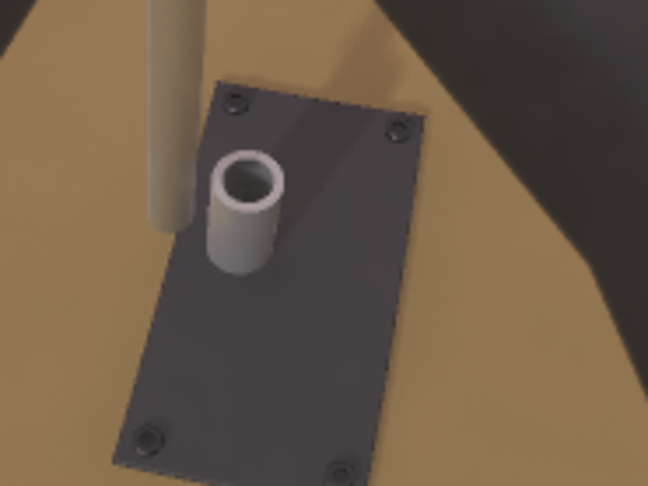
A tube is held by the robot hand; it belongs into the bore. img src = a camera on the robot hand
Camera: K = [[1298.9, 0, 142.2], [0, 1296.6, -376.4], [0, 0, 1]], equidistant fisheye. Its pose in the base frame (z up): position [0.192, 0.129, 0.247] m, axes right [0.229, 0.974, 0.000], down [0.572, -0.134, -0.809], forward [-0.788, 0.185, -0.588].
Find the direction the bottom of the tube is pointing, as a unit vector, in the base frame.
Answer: [0.00, 0.00, -1.00]
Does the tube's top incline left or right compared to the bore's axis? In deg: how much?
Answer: 0°
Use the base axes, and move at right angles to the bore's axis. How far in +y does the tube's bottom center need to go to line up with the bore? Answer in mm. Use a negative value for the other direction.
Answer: 17.4
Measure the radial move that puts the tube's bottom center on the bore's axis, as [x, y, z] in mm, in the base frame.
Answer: [-8.8, 17.4, 0.0]
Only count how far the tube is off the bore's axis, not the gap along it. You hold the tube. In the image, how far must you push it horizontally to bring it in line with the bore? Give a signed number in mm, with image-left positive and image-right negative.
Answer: -13.5 mm
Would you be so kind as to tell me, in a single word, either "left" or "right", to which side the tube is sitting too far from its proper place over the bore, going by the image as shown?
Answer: left
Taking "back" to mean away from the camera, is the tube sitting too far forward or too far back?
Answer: too far forward
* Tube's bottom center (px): (169, 213)
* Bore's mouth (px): (248, 180)
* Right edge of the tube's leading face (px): (193, 215)
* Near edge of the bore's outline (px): (246, 203)
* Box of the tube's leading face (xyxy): [146, 193, 193, 233]
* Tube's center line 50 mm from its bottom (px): (175, 53)
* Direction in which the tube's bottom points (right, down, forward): [0.00, 0.81, 0.59]
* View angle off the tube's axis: 28°
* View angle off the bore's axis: 30°
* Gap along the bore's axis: 10.7 mm
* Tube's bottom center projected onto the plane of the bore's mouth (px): (168, 240)
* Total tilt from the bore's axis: 0°
